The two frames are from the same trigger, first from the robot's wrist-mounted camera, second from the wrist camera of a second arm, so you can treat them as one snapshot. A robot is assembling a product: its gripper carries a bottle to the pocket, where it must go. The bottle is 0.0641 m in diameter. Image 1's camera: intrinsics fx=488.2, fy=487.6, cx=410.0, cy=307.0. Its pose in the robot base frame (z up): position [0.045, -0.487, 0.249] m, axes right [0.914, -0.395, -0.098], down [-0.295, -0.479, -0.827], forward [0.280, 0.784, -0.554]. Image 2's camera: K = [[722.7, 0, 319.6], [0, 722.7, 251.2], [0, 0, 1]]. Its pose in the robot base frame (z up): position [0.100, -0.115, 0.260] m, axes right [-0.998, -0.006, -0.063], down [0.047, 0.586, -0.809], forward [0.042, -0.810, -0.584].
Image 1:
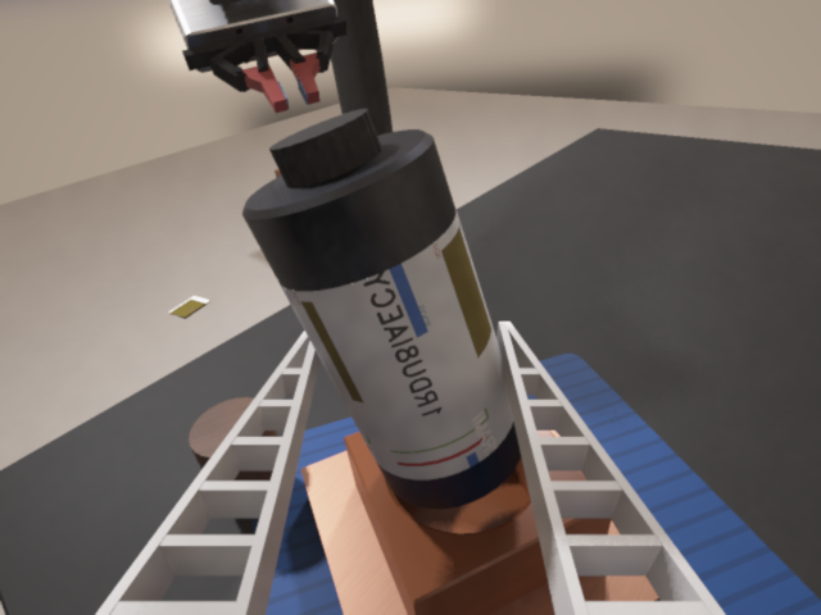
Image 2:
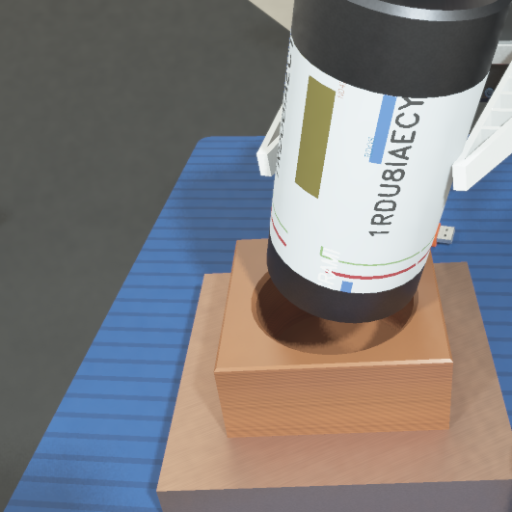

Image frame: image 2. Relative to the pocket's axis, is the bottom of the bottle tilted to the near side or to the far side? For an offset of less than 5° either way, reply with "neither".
Far side
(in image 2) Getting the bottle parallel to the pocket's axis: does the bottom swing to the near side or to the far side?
Near side
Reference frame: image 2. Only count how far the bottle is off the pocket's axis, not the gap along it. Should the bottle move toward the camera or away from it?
toward
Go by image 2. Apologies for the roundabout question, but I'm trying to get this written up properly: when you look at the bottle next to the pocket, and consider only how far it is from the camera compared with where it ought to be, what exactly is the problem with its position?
It's too far from the camera
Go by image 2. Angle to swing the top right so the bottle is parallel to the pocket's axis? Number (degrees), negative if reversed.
-11
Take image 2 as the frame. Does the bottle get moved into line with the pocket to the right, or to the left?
left
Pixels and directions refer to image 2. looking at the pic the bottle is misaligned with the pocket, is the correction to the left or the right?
to the left
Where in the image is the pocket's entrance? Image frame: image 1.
(461, 461)
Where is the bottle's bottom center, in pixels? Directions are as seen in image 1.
(452, 447)
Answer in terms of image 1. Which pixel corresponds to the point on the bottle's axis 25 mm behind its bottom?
(435, 406)
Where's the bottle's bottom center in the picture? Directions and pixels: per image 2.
(342, 266)
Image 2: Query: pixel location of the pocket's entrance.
(334, 296)
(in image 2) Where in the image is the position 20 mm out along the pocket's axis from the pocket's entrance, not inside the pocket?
(331, 258)
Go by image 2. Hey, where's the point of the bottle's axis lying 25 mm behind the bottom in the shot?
(352, 222)
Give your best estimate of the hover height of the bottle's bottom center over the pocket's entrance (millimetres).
14
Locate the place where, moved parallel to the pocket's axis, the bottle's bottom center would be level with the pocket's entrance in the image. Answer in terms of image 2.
(344, 293)
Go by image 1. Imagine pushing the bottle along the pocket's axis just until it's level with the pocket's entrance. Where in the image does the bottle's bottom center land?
(454, 468)
